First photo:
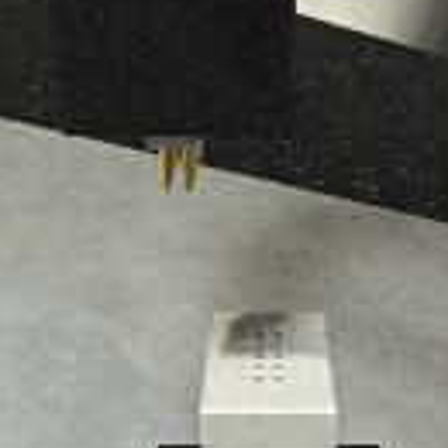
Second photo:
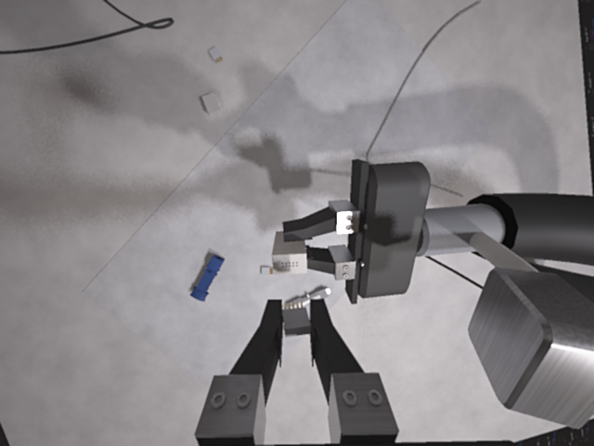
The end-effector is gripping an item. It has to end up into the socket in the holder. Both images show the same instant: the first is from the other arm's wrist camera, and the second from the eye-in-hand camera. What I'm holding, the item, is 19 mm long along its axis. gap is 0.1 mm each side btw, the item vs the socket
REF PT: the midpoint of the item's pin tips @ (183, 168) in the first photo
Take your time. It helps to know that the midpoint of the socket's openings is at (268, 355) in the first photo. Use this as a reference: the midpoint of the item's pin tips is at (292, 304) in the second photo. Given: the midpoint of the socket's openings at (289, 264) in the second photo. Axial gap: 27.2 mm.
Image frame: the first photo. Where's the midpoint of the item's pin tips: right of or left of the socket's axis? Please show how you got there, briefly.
Tip at (183, 168), socket at (268, 355)
Gap along the axis ≈ 27.2 mm
Pushed straight in, it lands at (191, 363)
Its miss has a component of 77.8 px left
Scale that way ≈ 7.57 px/mm
Offset = 77.8 / 7.57 = 10.3 mm
Answer: left
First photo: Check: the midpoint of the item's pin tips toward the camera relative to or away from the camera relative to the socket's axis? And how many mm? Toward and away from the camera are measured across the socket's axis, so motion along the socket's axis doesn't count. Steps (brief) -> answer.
The first photo: tip at (183, 168), socket at (268, 355)
The second photo: tip at (292, 304), socket at (289, 264)
Let g be the gap along the axis, d the offset away from the first photo's camera, and s the offset to the right in the first photo
s ≈ -10.3 mm
In the first photo it looks 21.9 mm out along the axis: 0.84 g + 0.54 d + 0.03 s = 21.9
In the second photo it looks 2.9 mm across the axis (right is positive): -0.99 d - 0.15 s = 2.9
Solving: g = 27.3 mm, d = -1.4 mm
Answer: toward, 1.4 mm
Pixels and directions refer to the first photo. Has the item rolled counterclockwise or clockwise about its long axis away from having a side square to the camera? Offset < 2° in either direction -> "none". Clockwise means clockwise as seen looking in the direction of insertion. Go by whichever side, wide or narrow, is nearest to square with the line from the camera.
clockwise
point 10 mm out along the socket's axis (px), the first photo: (268, 288)
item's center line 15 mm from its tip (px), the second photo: (296, 324)
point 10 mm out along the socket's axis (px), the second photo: (289, 273)
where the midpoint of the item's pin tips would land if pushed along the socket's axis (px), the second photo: (293, 276)
